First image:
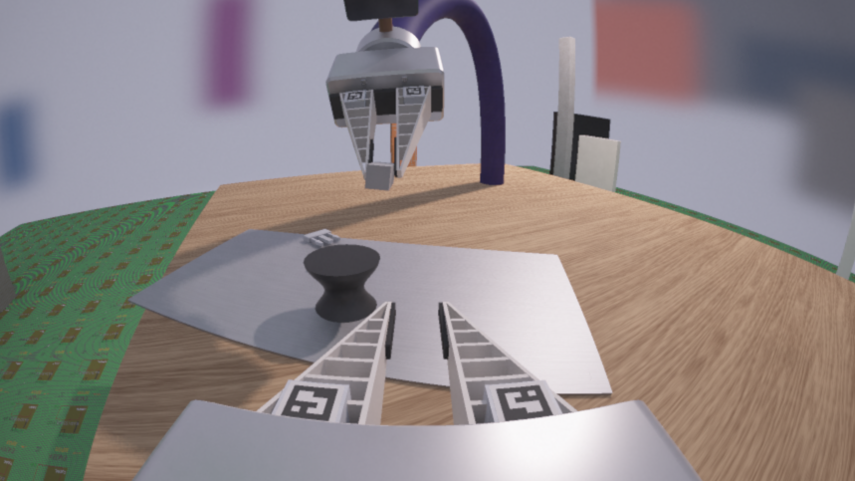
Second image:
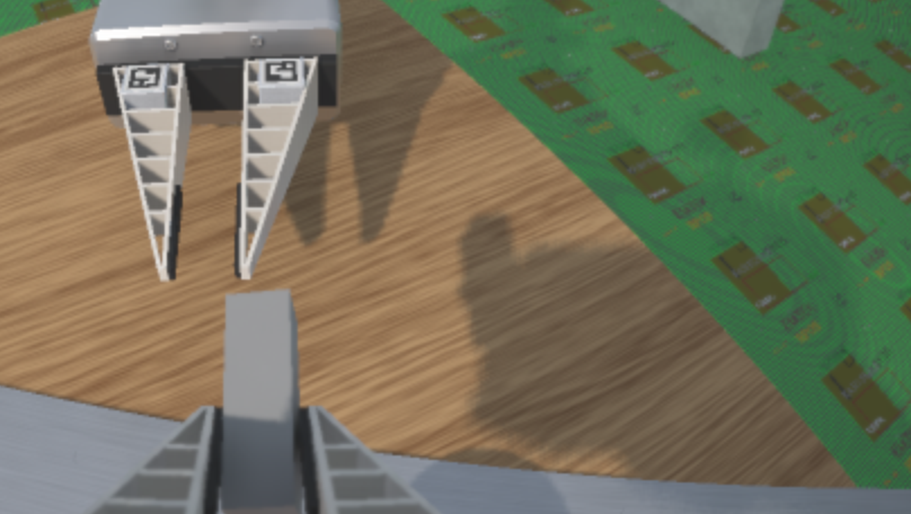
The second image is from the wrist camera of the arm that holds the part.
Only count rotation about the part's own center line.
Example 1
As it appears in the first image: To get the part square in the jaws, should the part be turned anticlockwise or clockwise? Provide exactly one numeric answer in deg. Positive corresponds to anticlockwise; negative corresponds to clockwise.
9.2
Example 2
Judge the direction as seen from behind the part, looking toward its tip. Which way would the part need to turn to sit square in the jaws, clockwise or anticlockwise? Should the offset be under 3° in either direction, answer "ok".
clockwise
